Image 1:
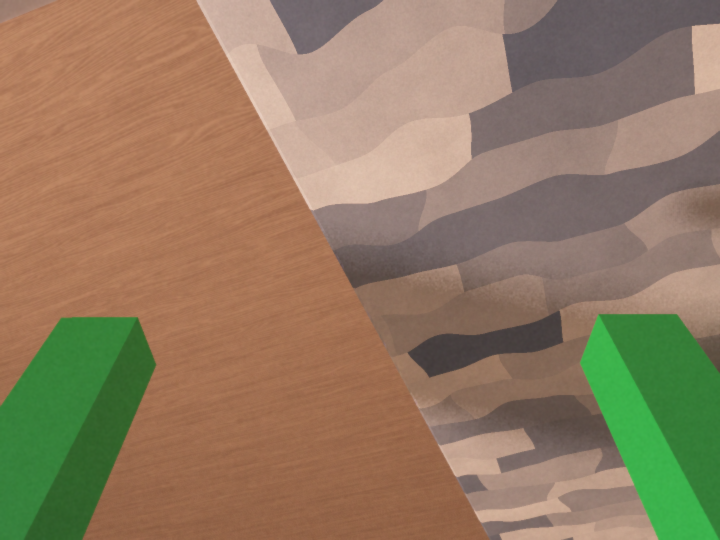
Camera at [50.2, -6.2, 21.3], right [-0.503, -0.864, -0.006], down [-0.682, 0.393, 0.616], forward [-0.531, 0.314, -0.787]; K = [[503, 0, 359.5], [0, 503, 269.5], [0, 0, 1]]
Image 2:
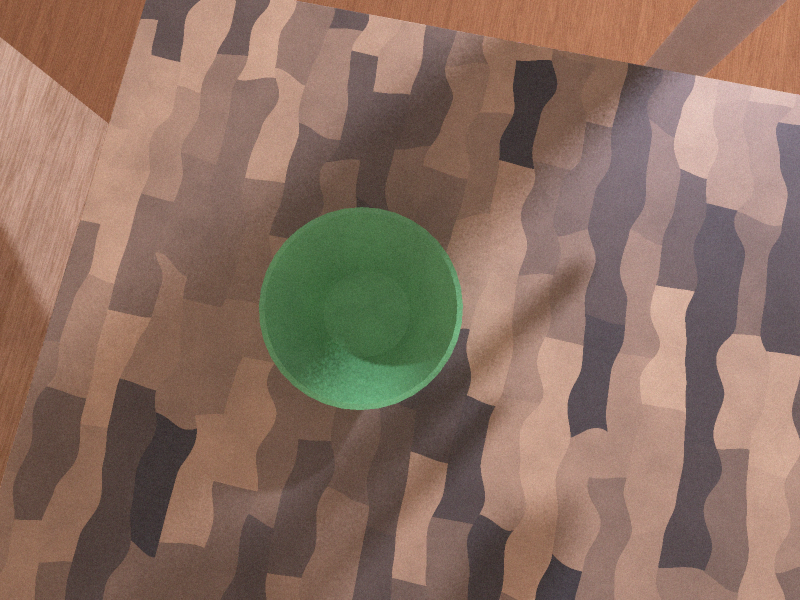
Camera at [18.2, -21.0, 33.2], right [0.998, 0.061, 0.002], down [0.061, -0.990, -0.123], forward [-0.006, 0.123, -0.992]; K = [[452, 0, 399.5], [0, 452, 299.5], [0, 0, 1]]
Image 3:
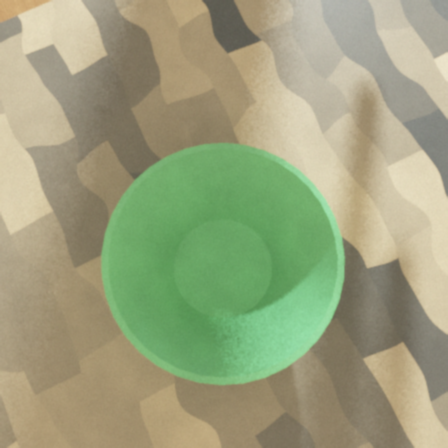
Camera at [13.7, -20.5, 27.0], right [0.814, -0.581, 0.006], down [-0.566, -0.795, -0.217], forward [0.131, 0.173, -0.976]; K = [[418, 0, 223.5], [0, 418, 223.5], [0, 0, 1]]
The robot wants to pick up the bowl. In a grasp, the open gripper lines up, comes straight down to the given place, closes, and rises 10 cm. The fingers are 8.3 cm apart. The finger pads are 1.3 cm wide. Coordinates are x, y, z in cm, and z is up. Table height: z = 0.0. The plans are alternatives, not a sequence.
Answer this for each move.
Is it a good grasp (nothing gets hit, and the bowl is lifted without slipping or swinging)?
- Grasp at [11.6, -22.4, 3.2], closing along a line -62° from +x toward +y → No.
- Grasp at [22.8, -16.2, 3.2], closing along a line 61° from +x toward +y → No.
